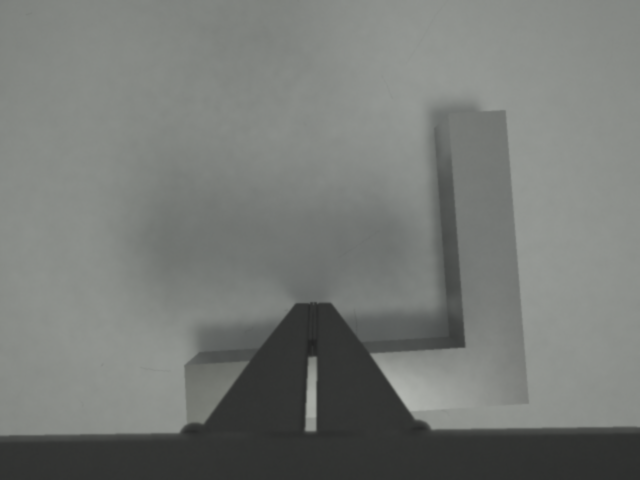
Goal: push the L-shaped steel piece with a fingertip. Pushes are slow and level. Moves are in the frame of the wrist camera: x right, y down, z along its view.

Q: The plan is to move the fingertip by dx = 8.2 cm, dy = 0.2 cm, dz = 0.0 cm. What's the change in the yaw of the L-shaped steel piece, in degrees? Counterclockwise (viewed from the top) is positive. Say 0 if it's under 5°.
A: 0

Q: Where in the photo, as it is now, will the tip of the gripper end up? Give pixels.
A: (531, 315)

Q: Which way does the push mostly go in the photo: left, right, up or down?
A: right
